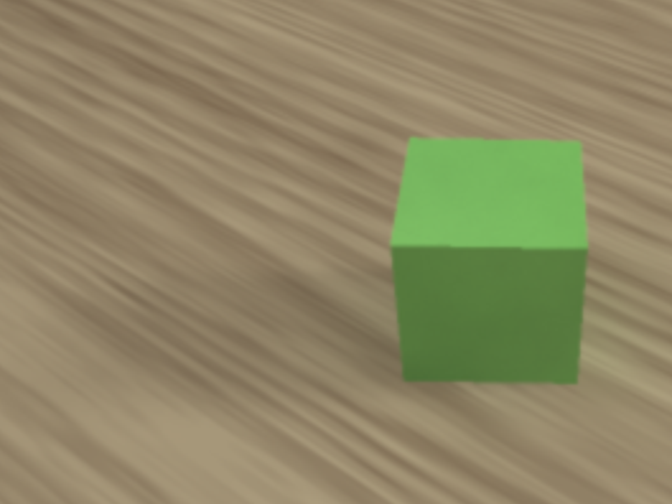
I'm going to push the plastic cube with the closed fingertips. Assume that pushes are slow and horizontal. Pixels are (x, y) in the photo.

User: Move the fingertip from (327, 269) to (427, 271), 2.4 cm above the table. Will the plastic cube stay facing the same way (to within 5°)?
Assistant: No
